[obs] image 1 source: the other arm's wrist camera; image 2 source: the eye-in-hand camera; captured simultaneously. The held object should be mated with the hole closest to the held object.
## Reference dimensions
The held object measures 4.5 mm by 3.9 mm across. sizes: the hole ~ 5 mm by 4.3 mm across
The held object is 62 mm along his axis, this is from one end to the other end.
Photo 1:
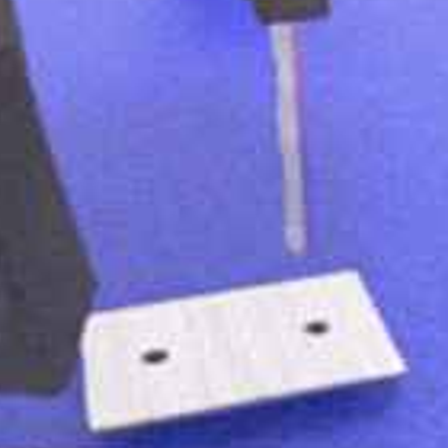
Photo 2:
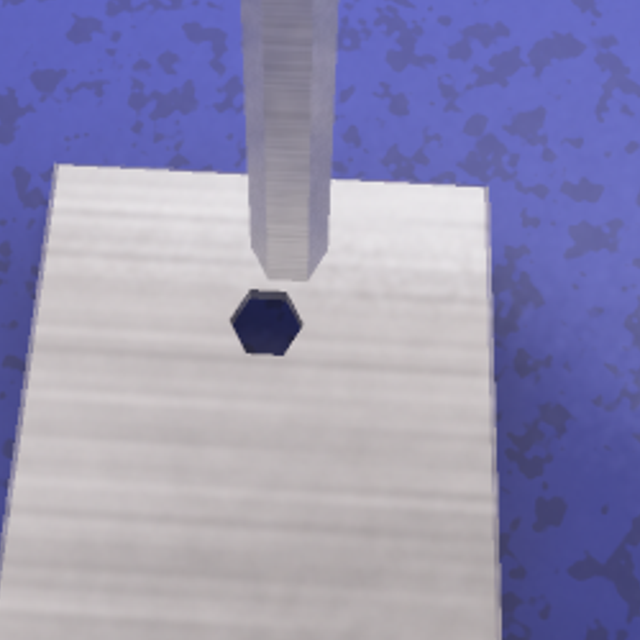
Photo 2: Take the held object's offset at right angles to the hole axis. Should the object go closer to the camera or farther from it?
Farther
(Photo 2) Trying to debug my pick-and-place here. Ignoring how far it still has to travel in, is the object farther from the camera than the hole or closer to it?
Closer
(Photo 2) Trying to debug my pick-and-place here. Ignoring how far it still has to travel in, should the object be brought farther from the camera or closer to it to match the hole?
Farther
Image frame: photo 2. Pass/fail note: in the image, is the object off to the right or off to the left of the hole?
Off to the right
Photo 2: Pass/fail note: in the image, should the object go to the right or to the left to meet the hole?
To the left
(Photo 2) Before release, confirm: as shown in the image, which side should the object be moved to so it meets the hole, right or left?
Left
